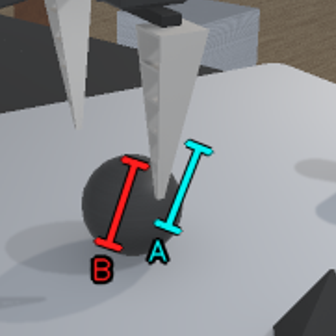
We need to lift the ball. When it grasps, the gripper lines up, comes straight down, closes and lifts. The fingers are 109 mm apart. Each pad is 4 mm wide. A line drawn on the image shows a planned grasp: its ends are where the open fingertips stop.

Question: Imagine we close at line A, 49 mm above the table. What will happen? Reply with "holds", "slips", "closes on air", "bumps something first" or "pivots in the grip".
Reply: closes on air
